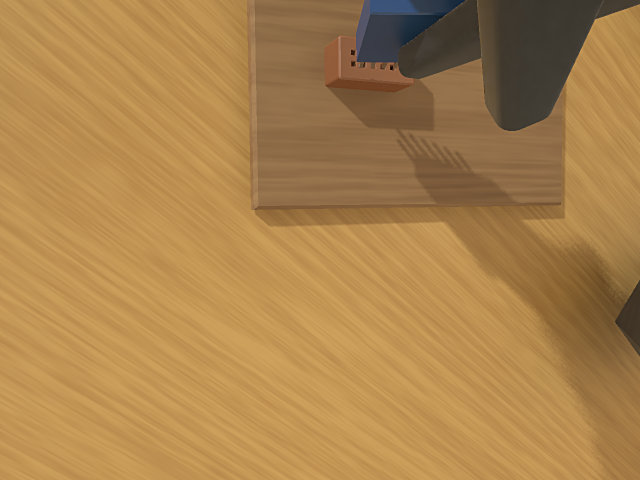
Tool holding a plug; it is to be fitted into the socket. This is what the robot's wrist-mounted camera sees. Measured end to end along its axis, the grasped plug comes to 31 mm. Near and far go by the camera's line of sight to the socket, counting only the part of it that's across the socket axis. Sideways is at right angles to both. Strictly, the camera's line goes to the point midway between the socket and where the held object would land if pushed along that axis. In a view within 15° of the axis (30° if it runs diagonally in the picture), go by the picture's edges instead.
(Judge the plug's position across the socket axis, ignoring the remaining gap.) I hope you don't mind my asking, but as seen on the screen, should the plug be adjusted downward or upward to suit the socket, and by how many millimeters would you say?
Upward, 1.2 mm

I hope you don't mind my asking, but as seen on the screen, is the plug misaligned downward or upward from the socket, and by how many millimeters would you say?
Downward, 1.2 mm

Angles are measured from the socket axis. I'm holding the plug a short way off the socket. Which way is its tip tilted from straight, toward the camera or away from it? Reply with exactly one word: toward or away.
away

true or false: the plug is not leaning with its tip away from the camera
false

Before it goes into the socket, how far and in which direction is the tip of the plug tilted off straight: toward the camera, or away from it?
16° away from the camera

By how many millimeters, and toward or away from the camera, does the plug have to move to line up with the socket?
1.4 mm away from the camera.

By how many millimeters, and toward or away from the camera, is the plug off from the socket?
1.4 mm toward the camera.

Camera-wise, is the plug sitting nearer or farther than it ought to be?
nearer

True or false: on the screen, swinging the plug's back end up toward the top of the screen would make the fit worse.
True
